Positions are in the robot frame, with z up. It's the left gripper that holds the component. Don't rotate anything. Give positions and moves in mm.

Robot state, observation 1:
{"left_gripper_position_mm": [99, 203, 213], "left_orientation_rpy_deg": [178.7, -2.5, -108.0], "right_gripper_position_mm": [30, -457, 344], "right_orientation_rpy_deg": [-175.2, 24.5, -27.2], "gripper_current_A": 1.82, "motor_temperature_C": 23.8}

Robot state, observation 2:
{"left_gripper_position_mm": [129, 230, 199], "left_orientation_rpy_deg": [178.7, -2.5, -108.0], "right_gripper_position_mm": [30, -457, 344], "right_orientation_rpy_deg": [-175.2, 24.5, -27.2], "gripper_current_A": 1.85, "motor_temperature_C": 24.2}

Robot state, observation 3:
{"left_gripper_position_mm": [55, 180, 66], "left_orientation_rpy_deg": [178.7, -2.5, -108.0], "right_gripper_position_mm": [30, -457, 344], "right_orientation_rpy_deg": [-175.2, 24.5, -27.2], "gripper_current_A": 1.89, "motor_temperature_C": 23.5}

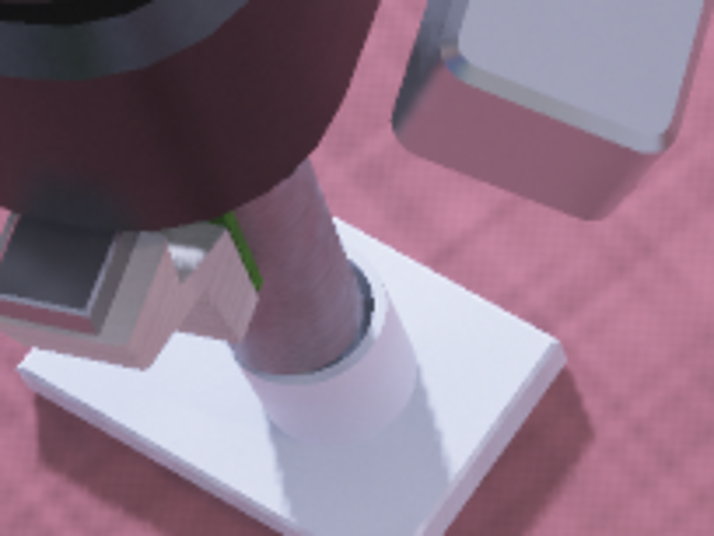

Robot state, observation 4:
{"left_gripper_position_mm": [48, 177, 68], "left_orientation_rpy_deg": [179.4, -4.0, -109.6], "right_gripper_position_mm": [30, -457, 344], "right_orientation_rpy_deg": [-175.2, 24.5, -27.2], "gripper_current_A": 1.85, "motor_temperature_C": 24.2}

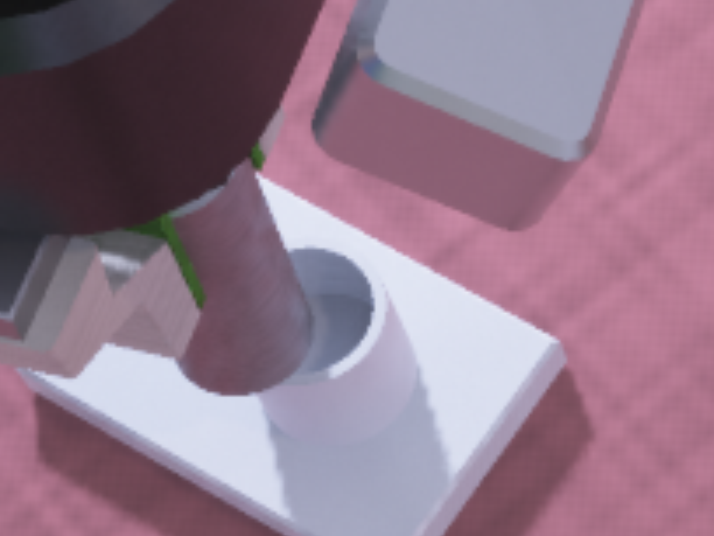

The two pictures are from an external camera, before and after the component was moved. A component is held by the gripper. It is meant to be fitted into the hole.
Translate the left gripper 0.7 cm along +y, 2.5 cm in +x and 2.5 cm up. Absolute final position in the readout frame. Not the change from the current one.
[73, 184, 93]
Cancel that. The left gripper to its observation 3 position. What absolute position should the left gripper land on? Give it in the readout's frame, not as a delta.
[55, 180, 66]
